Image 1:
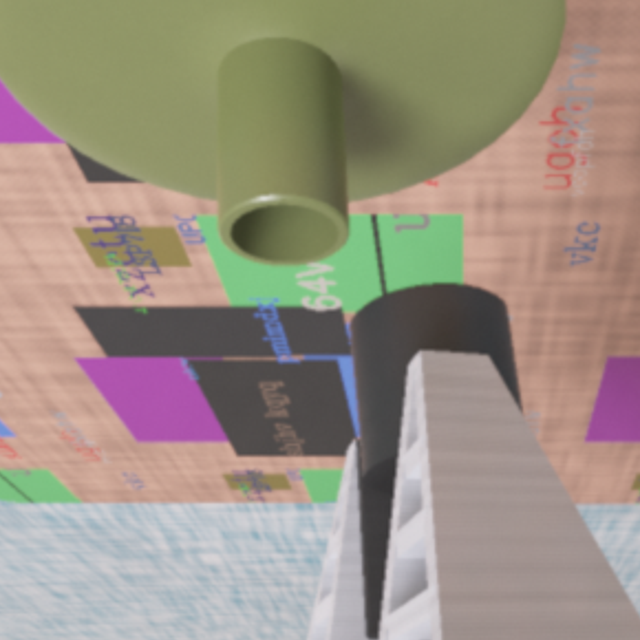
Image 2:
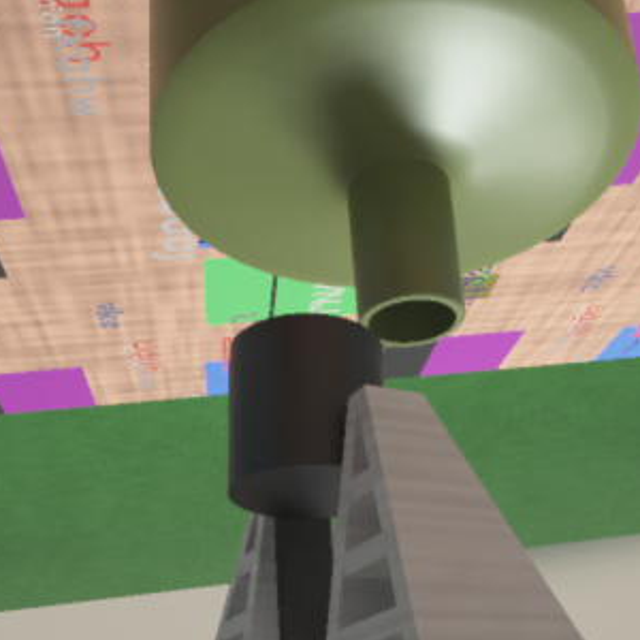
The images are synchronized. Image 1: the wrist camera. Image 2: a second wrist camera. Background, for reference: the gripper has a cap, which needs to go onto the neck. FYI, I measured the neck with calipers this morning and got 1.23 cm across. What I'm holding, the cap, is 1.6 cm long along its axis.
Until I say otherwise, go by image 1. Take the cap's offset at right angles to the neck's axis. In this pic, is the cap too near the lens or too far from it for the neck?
Too far

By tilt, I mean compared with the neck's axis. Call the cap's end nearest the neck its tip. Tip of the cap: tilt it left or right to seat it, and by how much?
Right by 2°

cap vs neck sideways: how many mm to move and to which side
13.3 mm, left

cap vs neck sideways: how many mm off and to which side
13.3 mm, right

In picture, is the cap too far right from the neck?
Yes
